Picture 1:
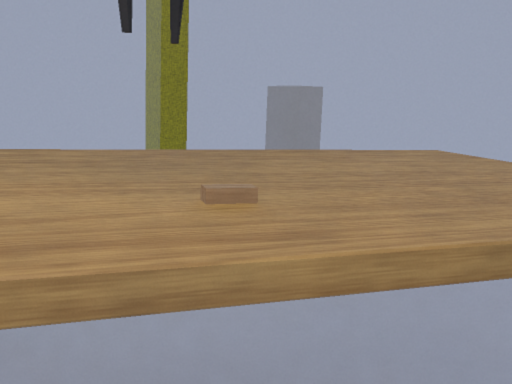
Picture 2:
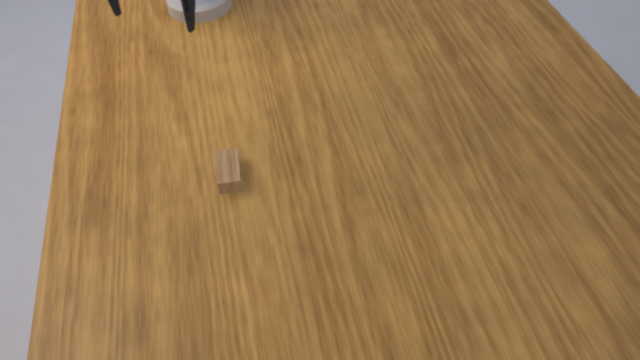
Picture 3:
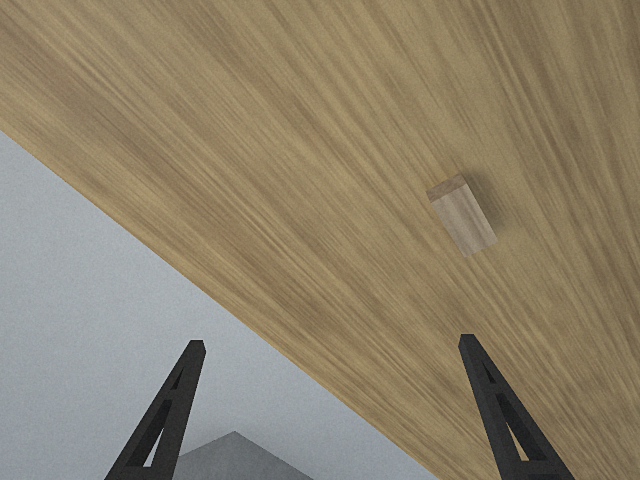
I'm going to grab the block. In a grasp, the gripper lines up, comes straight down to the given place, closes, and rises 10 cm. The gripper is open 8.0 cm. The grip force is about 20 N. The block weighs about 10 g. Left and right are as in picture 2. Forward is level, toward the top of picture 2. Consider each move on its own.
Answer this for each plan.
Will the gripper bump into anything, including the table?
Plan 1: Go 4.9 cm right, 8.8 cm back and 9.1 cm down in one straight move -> No.
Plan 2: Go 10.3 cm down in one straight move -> No.
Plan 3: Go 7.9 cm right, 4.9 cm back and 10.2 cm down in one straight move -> No.
